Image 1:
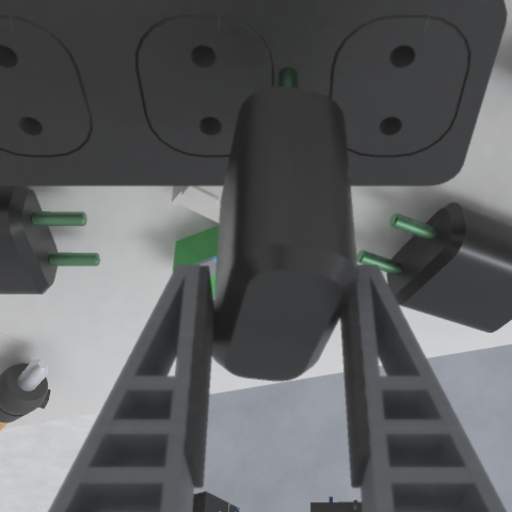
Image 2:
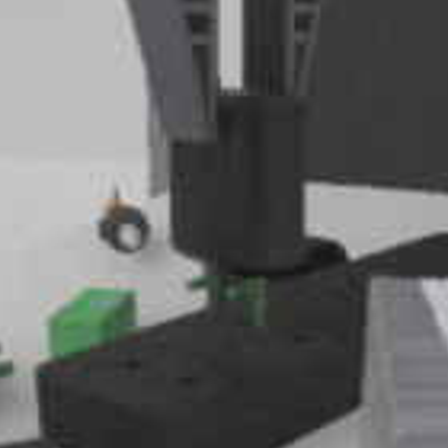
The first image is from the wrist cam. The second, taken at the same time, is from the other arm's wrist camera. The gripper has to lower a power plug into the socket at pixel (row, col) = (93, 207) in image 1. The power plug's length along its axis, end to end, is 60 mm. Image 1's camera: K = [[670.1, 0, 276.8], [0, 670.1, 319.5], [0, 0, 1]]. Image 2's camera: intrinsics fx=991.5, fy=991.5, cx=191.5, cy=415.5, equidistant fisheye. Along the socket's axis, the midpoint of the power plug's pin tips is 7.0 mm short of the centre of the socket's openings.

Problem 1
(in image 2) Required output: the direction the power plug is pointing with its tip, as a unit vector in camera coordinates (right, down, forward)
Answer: [0.02, 0.92, 0.39]

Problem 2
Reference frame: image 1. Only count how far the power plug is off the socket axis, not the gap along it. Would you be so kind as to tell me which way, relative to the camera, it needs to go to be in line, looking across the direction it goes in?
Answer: Away from the camera

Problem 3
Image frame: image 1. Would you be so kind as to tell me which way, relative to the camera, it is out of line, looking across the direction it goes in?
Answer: Toward the camera

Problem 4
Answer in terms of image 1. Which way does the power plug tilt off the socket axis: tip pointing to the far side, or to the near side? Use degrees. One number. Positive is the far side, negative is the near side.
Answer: 0

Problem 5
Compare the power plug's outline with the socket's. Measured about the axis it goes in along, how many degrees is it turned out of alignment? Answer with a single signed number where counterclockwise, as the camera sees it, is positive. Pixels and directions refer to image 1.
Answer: -12 degrees

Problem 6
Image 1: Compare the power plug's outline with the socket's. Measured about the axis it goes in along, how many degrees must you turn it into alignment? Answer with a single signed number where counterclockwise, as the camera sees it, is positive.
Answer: +12 degrees

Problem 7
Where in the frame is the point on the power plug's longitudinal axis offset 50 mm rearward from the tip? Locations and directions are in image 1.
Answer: [278, 287]

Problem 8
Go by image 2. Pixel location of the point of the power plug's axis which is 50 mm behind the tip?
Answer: [234, 130]

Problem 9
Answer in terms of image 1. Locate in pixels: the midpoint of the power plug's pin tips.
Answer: [278, 110]

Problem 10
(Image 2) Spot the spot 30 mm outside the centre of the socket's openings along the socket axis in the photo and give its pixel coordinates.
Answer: [273, 224]

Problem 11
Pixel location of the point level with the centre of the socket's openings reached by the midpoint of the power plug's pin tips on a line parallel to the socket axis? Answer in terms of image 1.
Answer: [278, 91]

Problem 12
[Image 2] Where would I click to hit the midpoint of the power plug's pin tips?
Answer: [235, 320]

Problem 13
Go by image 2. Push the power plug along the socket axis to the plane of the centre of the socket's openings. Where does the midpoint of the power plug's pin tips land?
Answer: [235, 345]

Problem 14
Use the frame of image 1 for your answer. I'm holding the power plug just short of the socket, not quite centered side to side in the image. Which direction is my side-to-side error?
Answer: Rightward.

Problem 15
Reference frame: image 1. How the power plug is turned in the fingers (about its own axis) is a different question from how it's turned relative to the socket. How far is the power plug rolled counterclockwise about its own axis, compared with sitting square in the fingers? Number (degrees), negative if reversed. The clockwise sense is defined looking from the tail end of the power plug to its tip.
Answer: -12

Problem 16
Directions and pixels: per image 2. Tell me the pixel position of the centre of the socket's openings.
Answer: [272, 330]

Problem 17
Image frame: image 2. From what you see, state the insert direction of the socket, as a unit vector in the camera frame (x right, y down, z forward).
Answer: [0.02, 0.92, 0.39]

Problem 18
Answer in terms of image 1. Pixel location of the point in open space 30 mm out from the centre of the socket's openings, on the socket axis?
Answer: [198, 185]

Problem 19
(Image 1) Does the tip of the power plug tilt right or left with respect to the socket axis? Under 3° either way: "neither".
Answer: neither

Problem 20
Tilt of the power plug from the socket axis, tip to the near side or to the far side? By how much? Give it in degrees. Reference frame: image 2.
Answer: 0°
